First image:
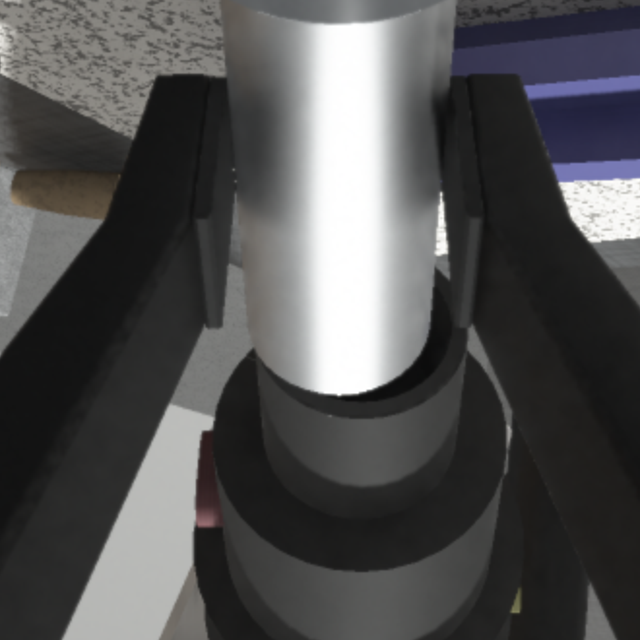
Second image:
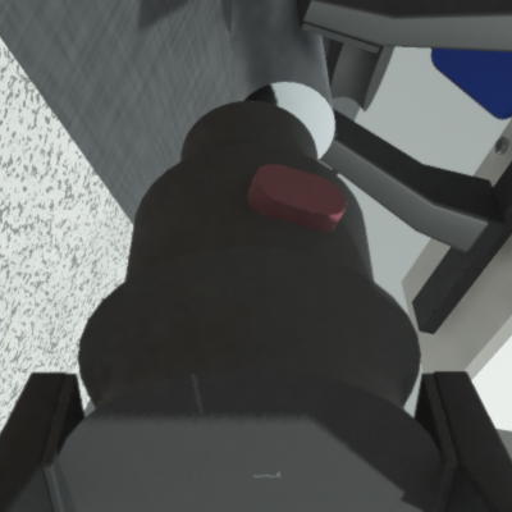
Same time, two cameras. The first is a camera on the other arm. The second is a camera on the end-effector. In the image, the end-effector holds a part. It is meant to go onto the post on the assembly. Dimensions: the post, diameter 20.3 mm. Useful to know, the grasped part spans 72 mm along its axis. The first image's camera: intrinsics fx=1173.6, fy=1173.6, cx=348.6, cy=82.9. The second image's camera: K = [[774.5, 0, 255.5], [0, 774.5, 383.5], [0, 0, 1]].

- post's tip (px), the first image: x=338, y=315
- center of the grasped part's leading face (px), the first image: x=360, y=322
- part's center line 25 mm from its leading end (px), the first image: x=359, y=433
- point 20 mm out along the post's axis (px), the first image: x=338, y=416
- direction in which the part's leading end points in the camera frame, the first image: [0.00, -0.74, -0.68]
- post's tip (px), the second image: x=283, y=129
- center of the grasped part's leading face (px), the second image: x=249, y=162
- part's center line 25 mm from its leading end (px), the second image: x=249, y=250
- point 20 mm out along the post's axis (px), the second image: x=288, y=193
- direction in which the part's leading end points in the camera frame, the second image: [-0.01, -0.78, 0.63]
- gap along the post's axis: 9.7 mm
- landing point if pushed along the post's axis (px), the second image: x=248, y=132
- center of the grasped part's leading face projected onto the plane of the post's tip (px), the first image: x=361, y=270
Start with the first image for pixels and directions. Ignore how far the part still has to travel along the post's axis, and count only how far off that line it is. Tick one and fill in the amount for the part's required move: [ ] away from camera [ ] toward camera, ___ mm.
Toward camera, 6.4 mm
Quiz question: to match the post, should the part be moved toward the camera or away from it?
Toward it
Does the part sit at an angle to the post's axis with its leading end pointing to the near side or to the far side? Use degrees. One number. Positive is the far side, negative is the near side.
-1
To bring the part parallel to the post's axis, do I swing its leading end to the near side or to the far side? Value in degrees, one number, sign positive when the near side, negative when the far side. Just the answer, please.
-1
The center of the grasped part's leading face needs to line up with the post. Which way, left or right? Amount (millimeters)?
2.6 mm left
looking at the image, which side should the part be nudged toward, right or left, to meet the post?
left
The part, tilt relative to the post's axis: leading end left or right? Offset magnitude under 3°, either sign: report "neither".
neither
